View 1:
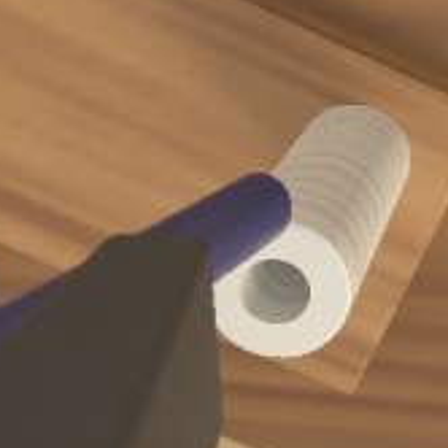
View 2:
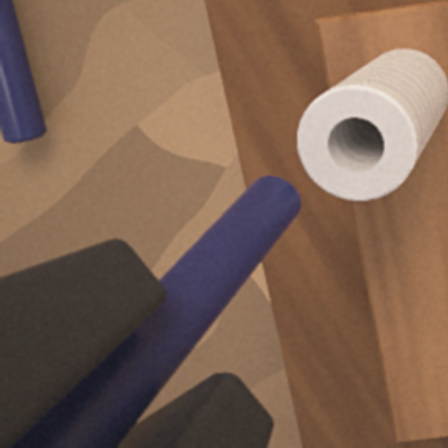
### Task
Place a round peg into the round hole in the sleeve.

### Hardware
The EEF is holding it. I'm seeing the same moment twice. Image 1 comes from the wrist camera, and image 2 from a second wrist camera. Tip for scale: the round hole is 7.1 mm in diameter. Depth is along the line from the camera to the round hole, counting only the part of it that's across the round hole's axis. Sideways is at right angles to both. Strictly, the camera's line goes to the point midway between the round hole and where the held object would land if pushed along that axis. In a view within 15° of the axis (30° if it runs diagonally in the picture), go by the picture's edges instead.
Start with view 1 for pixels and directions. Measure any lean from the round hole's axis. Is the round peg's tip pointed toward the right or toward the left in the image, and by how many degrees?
Toward the right, 12°

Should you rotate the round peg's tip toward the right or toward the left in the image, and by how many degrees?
Toward the left, 12°

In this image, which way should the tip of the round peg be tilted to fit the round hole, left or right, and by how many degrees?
Left, 12 degrees

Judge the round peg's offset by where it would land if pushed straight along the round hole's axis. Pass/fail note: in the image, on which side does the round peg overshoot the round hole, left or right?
Left

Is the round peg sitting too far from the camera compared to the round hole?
No

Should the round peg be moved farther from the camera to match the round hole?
Yes

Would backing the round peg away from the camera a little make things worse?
No

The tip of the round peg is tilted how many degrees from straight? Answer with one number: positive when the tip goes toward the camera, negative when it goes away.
-6°
